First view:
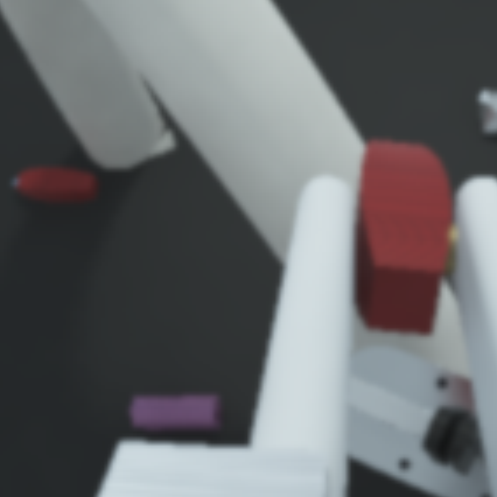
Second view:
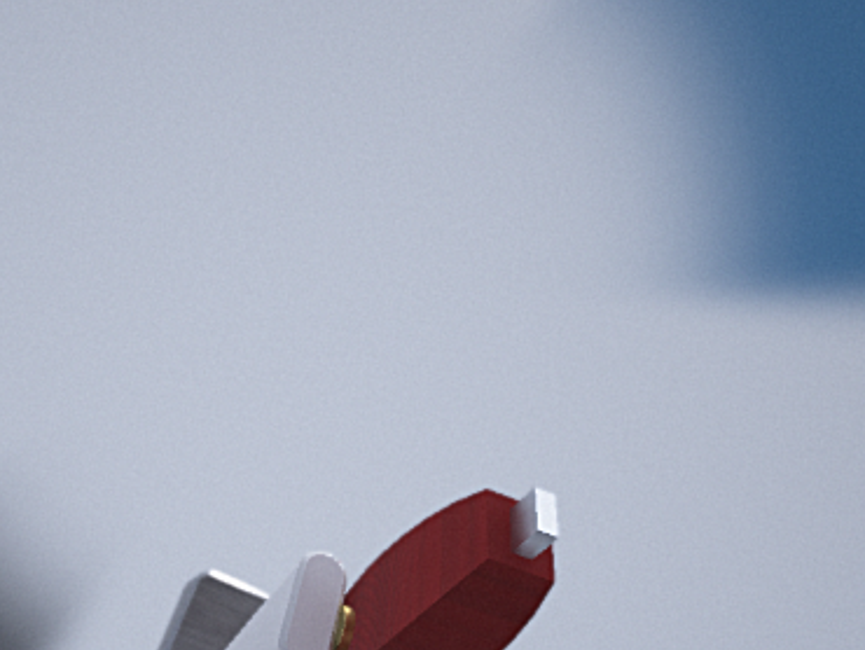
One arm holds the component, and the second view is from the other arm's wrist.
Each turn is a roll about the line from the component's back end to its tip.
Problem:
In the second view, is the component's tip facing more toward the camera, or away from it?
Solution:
Toward
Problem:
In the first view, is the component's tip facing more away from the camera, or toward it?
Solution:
Away
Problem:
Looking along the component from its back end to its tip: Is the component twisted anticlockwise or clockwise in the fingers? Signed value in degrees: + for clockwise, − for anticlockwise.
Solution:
6
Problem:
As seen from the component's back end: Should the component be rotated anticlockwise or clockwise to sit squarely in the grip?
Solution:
Anticlockwise
